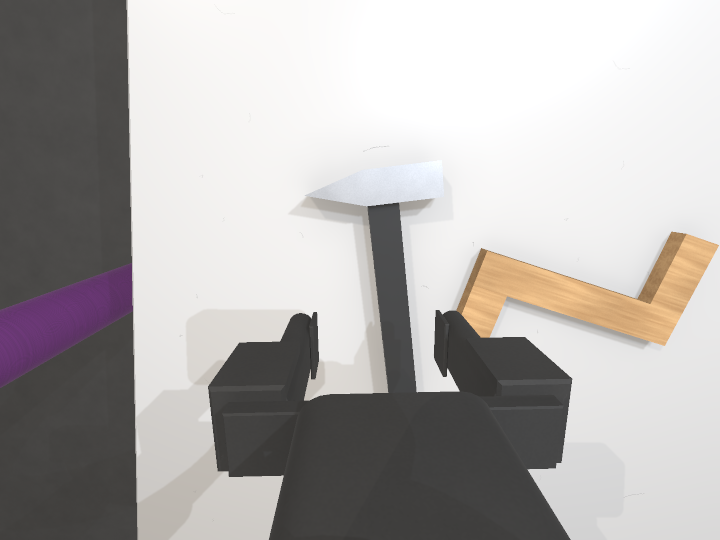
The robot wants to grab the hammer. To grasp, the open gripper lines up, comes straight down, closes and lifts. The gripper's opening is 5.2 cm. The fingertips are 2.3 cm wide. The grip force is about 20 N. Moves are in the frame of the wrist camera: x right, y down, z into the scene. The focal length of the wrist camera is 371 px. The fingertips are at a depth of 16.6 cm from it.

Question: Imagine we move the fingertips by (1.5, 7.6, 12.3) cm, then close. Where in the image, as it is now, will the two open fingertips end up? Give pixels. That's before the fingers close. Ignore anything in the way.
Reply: (355, 405) and (422, 403)

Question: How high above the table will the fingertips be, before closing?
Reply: 0.9 cm

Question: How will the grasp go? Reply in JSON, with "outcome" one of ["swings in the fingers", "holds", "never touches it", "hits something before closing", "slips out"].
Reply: {"outcome": "swings in the fingers"}
